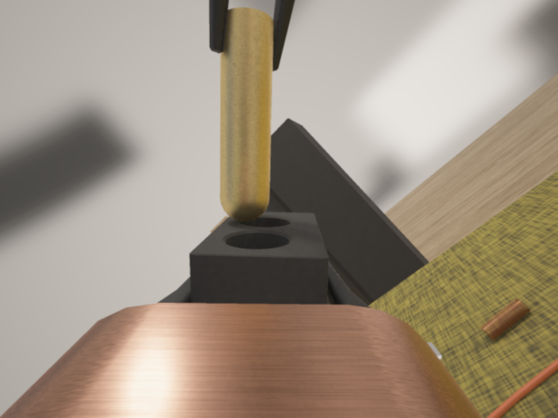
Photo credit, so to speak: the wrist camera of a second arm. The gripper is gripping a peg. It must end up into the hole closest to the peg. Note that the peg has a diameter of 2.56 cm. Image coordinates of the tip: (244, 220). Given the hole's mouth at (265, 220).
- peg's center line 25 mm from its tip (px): (245, 173)
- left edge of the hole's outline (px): (240, 220)
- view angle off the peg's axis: 80°
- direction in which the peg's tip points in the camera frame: [-0.03, 0.99, 0.12]

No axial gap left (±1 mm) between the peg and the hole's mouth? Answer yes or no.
yes
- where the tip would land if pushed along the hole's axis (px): (244, 222)

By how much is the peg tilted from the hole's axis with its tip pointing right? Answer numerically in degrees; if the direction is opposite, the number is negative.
-1

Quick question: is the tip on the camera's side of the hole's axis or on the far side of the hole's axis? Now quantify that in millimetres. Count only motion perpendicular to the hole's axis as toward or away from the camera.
Unclear from this view: somewhere between 11.0 mm to the camera's side and 0.0 mm. A closer look or another angle would help.

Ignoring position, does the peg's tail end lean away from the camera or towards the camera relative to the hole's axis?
away

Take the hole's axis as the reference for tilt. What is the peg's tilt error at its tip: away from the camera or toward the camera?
The tip is off by 3° toward the camera.
